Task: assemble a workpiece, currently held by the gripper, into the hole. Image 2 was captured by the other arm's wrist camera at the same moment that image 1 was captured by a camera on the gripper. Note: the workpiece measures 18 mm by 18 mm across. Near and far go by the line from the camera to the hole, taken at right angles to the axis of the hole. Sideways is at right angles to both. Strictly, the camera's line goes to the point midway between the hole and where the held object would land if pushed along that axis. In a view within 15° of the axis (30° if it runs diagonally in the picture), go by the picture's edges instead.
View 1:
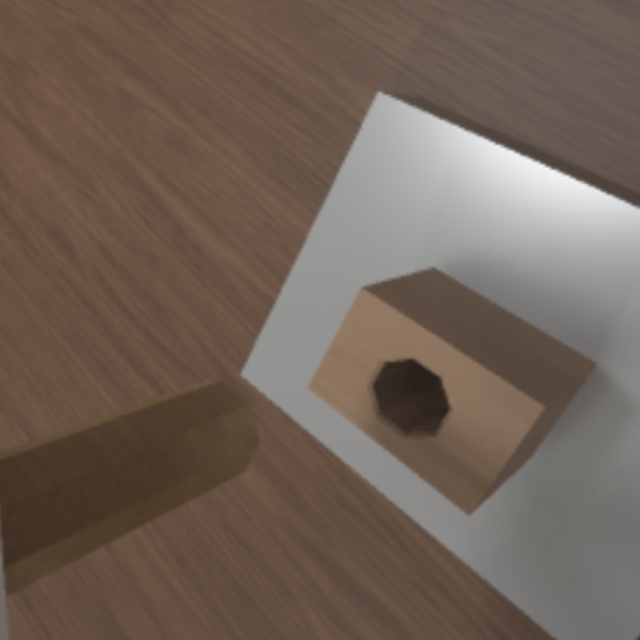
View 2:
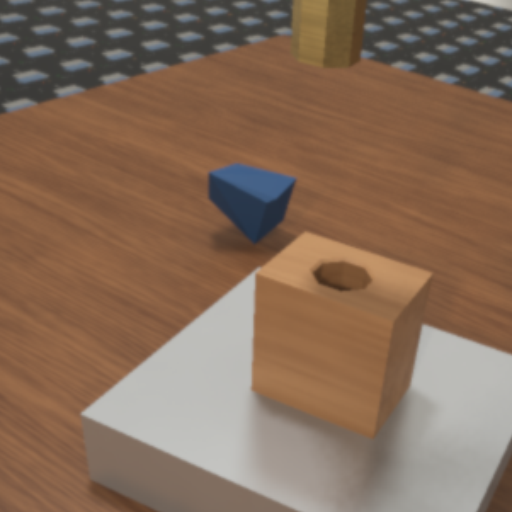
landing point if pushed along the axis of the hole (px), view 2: [308, 260]

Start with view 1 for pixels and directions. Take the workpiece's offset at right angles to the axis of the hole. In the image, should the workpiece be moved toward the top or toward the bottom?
Bottom
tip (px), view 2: [325, 57]
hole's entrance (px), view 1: [408, 397]
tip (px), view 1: [218, 426]
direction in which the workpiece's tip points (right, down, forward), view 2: [-0.10, 0.78, 0.62]
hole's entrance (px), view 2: [342, 273]
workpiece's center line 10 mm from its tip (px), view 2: [328, 18]
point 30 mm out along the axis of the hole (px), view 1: [351, 428]
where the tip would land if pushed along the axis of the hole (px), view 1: [365, 363]
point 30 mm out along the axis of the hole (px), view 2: [352, 186]

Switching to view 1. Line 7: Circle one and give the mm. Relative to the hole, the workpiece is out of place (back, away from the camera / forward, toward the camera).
Back, away from the camera, 5.6 mm

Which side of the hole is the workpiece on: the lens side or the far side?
the far side
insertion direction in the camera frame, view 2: [-0.10, 0.78, 0.62]

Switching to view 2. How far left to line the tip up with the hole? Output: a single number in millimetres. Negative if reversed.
-11.6

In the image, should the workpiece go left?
No
